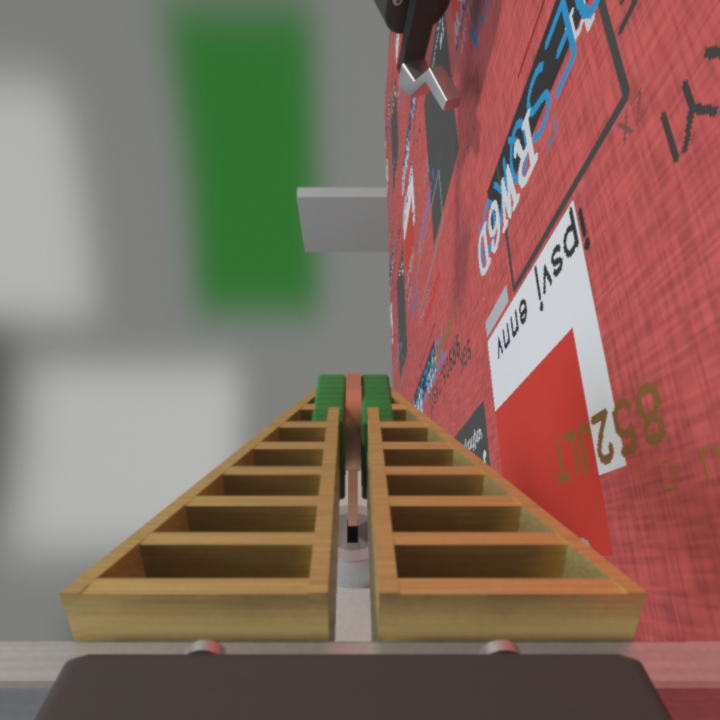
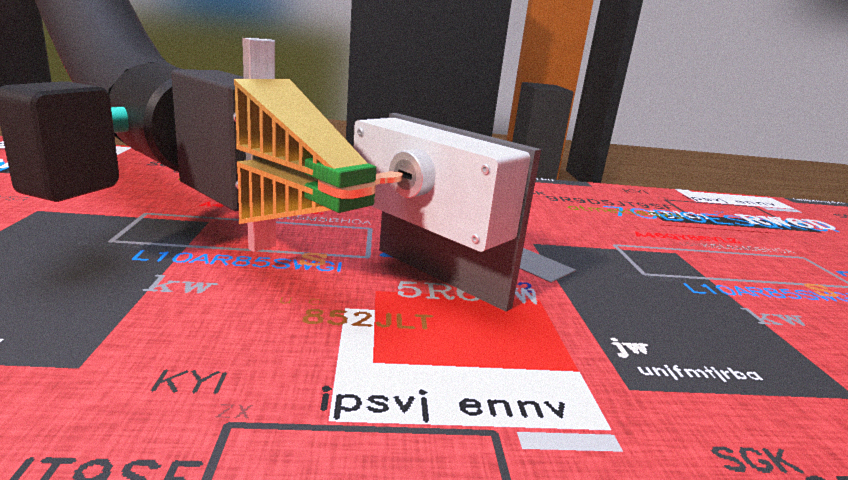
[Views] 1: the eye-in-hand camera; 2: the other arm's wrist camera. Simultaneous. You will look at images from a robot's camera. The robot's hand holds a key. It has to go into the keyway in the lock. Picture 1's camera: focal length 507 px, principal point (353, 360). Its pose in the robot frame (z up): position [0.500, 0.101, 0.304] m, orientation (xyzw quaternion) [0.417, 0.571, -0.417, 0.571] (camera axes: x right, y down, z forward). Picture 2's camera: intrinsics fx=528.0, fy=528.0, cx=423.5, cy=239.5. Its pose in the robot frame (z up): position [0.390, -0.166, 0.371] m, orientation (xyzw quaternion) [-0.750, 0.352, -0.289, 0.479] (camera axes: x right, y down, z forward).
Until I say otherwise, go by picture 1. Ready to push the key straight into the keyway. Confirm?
Yes. It's lined up and straight, so guide it straight in.
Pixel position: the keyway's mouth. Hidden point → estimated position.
(352, 530)
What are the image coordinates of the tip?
(352, 522)
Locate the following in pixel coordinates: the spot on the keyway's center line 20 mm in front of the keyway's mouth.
(352, 471)
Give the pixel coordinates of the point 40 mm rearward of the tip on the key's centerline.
(353, 395)
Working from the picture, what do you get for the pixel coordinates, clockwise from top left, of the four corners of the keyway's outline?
(347, 519), (358, 519), (358, 542), (346, 542)
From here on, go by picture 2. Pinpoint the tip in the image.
(400, 175)
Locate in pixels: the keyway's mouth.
(404, 174)
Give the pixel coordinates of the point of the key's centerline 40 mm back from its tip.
(333, 188)
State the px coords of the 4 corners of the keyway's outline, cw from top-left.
(398, 169), (412, 173), (411, 180), (397, 175)
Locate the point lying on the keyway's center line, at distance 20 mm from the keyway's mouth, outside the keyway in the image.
(374, 180)
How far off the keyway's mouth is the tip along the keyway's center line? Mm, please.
2.9 mm
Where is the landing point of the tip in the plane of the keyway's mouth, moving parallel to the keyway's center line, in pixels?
(404, 174)
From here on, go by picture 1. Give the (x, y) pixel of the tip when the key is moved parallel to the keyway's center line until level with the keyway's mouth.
(352, 531)
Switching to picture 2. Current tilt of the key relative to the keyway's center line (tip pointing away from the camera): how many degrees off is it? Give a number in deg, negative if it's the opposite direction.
0
